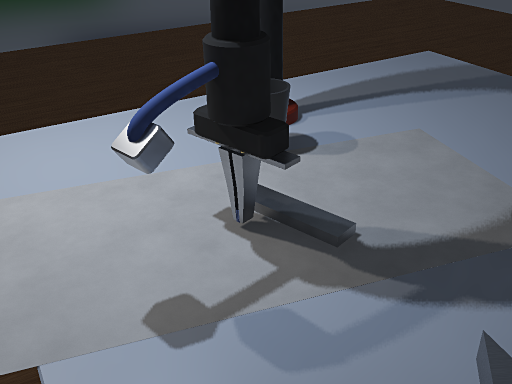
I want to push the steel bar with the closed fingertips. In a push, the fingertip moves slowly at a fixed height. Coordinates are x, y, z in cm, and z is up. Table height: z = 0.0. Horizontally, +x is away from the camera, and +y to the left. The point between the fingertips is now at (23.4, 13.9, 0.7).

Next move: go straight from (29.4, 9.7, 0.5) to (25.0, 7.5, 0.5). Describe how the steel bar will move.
It slides along with almost no turn.
